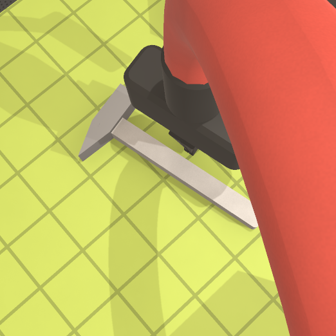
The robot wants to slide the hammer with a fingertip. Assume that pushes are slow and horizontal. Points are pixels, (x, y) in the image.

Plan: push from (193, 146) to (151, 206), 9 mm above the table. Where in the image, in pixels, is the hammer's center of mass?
(119, 125)

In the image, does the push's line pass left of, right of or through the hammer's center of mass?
Right of it

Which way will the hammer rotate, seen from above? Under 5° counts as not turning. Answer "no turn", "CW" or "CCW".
CW
